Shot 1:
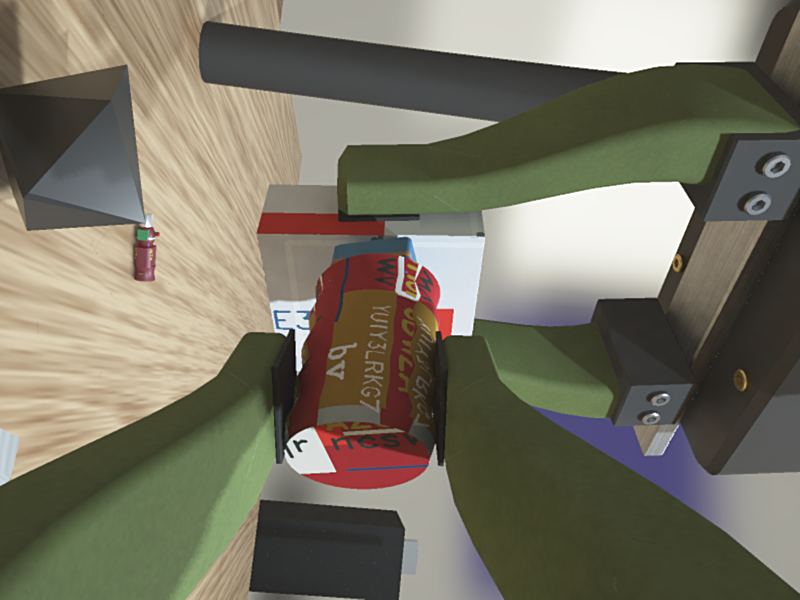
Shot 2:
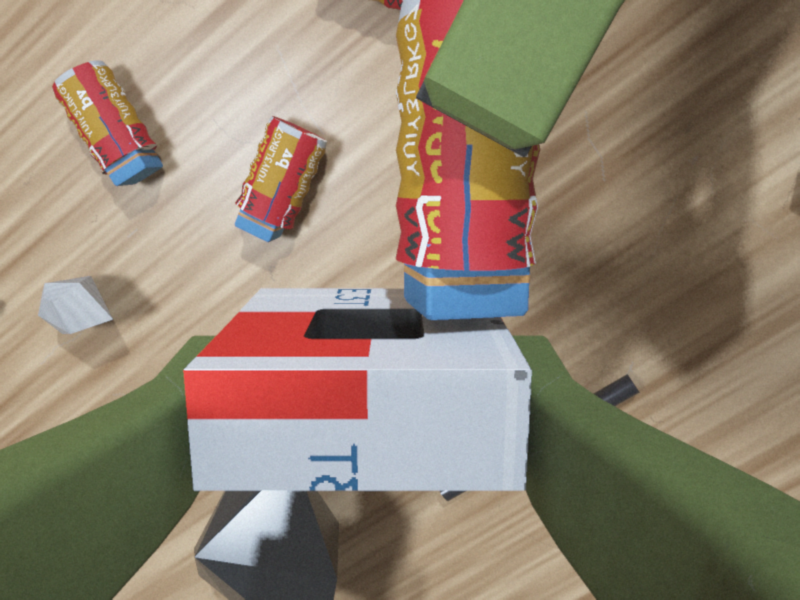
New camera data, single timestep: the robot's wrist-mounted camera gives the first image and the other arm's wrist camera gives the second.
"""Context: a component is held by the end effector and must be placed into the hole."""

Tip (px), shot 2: (462, 307)
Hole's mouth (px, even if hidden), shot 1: (379, 311)
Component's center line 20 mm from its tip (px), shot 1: (370, 345)
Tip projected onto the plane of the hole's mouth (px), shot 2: (462, 323)
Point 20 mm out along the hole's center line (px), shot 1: (376, 386)
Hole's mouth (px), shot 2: (366, 322)
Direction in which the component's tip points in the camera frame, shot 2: [0.00, 0.98, 0.19]
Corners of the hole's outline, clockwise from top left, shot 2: (317, 308), (421, 308), (425, 339), (301, 339)
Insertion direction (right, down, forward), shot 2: [0.00, 0.97, 0.24]
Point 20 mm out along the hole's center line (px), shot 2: (364, 186)
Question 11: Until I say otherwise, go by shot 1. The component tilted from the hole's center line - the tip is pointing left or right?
Right
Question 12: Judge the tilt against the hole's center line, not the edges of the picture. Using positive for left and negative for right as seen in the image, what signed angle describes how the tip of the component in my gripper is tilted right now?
-3°
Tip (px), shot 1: (380, 268)
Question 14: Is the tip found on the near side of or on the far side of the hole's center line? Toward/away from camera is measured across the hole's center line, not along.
Near side
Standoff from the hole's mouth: 2.4 mm
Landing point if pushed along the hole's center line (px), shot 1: (381, 260)
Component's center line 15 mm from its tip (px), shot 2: (465, 205)
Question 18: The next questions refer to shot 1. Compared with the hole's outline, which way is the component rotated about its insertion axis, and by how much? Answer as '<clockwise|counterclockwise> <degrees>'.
counterclockwise 12
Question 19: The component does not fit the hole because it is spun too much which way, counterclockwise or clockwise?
counterclockwise
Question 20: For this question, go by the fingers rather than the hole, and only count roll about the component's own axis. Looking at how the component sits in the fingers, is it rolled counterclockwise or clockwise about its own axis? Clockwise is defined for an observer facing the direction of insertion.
Counterclockwise
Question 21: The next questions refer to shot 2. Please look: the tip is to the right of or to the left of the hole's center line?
Right
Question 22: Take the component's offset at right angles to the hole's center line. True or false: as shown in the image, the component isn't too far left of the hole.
True
